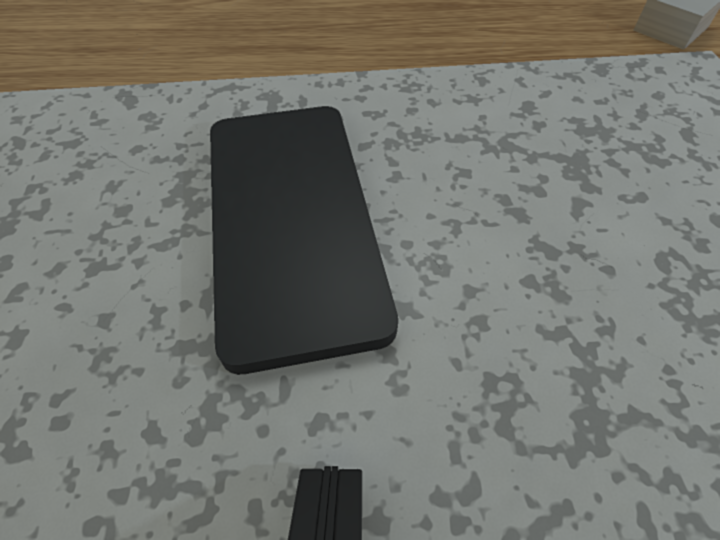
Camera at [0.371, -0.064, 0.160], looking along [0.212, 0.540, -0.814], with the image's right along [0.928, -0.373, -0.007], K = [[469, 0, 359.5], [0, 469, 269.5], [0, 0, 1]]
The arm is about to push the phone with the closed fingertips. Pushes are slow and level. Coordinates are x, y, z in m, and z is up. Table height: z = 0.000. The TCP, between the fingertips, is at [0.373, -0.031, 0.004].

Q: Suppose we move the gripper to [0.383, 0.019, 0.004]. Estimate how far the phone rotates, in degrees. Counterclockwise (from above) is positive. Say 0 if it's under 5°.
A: 0
